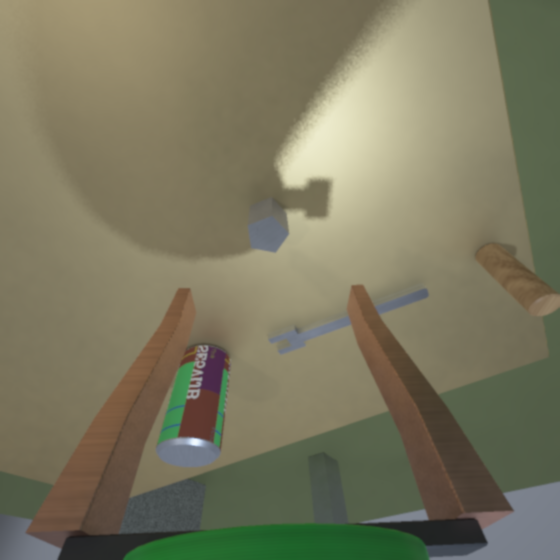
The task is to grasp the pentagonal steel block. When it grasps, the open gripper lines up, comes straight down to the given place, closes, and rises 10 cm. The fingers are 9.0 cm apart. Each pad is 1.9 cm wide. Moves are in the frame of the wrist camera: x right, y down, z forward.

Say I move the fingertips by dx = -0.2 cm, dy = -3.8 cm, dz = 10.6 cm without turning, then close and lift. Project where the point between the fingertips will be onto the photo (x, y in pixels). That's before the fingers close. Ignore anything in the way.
[272, 251]

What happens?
The fingers miss it, and close on air.

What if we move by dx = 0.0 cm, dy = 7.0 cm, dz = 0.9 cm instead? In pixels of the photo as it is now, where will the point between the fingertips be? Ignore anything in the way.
[272, 413]

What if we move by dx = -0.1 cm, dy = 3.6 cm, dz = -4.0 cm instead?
[266, 387]

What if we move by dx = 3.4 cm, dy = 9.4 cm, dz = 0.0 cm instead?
[331, 462]

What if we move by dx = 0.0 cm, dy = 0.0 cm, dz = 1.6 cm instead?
[272, 297]
